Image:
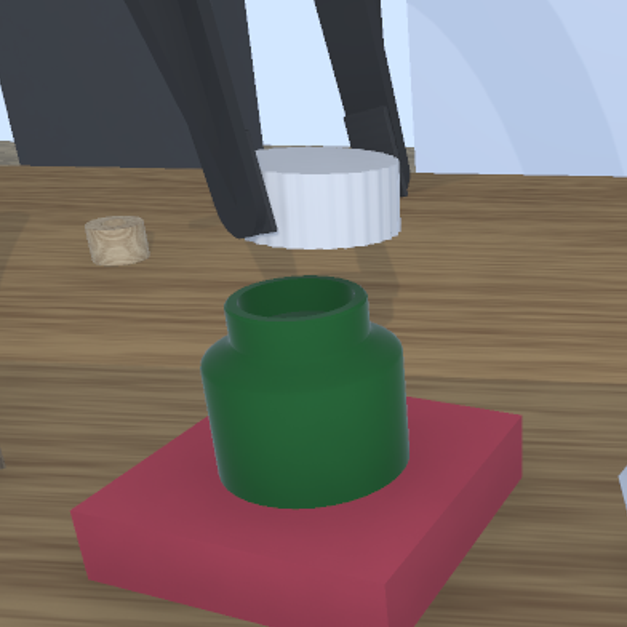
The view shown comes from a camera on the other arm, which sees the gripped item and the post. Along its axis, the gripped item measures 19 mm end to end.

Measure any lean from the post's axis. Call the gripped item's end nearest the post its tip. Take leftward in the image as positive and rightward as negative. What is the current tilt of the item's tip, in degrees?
3°
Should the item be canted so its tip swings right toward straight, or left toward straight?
Right
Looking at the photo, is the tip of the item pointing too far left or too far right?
It's pointing too far left.
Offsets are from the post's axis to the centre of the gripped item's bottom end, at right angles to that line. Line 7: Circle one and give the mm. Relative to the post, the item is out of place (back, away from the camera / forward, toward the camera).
Back, away from the camera, 12.0 mm
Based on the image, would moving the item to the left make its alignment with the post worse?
No
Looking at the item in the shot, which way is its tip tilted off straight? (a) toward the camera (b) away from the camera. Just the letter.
a
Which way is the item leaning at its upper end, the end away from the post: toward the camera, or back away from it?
Back away from it
